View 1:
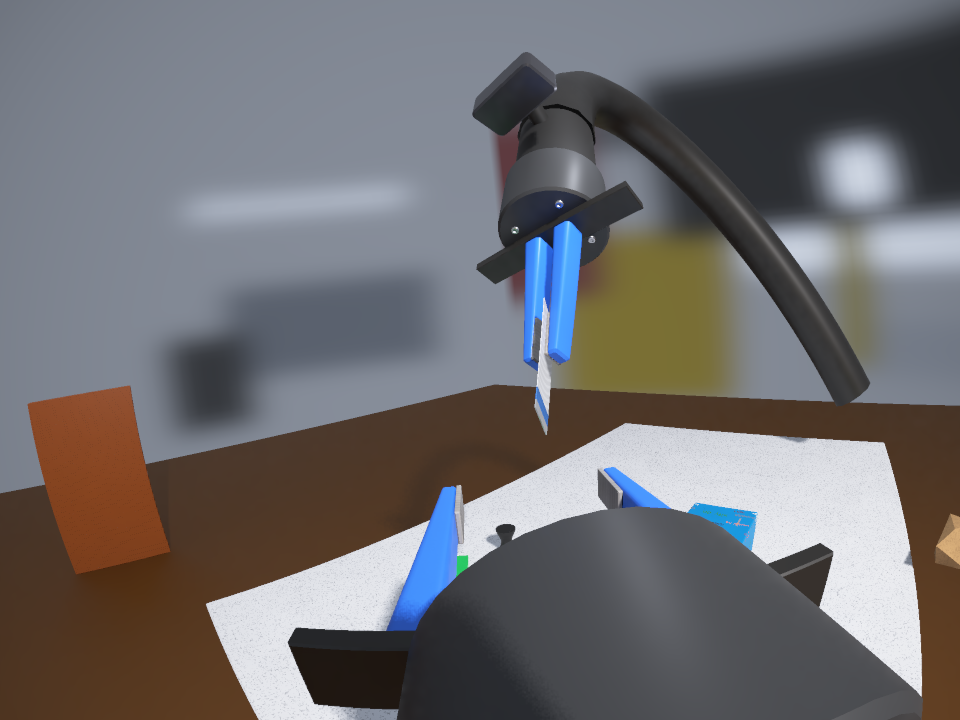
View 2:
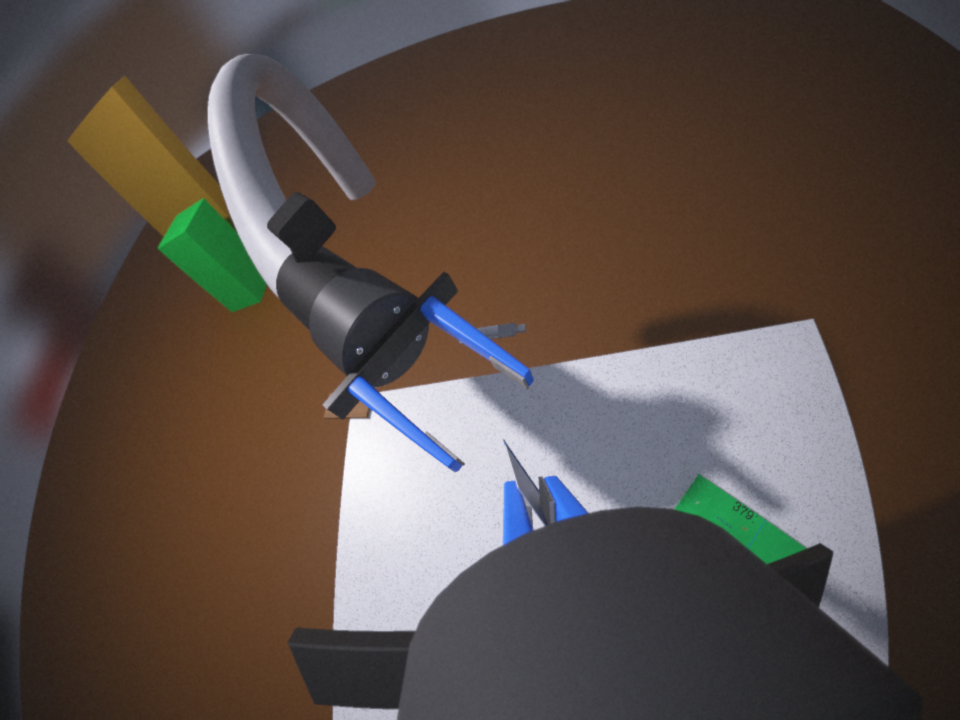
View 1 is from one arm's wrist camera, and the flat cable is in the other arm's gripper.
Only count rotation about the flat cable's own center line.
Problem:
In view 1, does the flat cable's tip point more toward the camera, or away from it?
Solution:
Toward
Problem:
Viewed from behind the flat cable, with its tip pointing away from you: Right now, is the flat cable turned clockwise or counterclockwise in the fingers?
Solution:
Counterclockwise
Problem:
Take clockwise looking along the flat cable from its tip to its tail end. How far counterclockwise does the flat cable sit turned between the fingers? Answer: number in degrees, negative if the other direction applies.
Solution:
-28
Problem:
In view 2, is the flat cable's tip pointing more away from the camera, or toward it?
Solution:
Away
